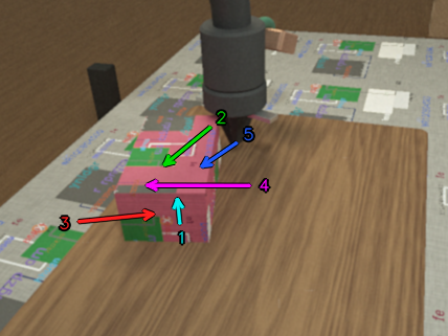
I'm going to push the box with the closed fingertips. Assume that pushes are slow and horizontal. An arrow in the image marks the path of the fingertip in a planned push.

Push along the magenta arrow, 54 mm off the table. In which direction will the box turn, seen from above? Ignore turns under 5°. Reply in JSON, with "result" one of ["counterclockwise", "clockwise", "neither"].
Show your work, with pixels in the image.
The push goes from (249, 185) to (147, 185).
In the image, it goes mostly left.
The center of mass is at (174, 173). Projected to the push's height, it's at (172, 154).
The push's line passes below the center of mass.
Pushing left, below the center of mass, turns it clockwise.
Answer: {"result": "clockwise"}
